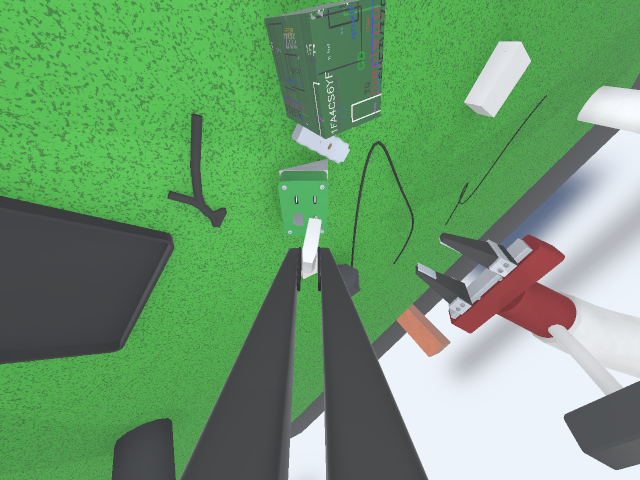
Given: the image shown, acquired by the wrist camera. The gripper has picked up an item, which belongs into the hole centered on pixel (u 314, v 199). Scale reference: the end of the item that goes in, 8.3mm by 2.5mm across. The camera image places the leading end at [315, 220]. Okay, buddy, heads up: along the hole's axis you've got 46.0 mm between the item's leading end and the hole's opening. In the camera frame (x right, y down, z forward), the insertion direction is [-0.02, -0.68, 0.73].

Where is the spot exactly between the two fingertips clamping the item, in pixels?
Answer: [309, 251]
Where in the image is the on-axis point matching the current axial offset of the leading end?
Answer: [315, 233]
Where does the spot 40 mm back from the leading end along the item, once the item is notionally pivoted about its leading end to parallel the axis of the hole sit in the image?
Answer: [316, 263]
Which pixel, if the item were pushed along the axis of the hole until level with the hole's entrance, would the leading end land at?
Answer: [315, 187]
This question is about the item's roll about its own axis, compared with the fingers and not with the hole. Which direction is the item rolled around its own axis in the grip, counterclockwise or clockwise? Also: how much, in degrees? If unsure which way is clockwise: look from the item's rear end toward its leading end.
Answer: Hard to tell from this view: somewhere between 21° clockwise and 9° counterclockwise. A closer look or another angle would help.
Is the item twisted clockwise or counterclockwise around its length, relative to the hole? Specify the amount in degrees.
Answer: Unclear from this view: probably between 21° clockwise and 8° counterclockwise. I'd look again from closer, or from another side.
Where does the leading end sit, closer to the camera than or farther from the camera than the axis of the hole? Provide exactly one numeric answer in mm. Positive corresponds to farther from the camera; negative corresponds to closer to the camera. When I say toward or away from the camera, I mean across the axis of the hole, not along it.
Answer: -12.1
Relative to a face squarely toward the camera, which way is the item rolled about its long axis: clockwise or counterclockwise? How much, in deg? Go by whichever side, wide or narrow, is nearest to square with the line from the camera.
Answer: Unclear from this view: probably between 2° clockwise and 28° counterclockwise. A closer look or another angle would help.
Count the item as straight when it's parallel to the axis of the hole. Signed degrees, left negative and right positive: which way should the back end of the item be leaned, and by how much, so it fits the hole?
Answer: +7°
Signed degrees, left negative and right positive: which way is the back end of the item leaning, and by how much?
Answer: -7°
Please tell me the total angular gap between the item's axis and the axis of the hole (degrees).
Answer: 7°
